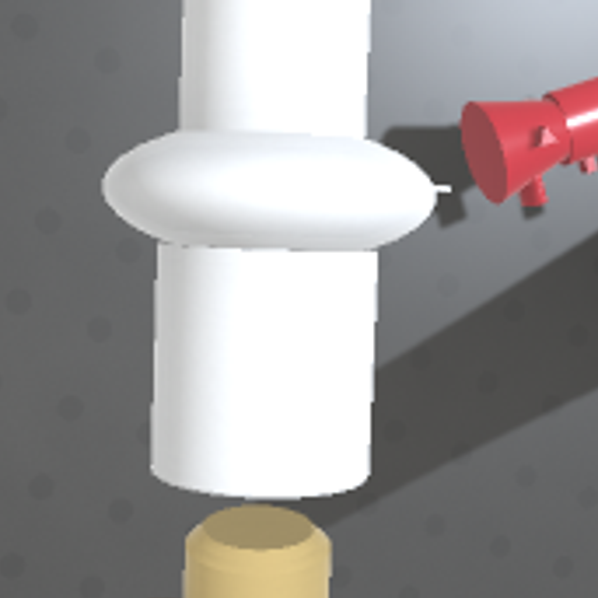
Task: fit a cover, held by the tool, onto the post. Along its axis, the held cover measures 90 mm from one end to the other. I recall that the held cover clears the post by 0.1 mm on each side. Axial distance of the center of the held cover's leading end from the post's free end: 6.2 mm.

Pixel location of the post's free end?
[258, 526]

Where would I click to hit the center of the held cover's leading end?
[260, 472]

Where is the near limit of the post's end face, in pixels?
[257, 550]

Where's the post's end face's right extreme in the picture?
[313, 528]

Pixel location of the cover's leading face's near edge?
[259, 498]

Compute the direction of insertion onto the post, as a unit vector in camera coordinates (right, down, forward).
[-0.04, 0.98, 0.22]

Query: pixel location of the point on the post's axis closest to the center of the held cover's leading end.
[260, 472]

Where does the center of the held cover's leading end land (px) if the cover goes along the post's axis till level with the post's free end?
[258, 526]

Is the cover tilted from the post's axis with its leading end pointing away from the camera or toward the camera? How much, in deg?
toward, 8.1°

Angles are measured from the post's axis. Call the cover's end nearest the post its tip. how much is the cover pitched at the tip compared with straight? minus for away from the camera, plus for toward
+8.1°
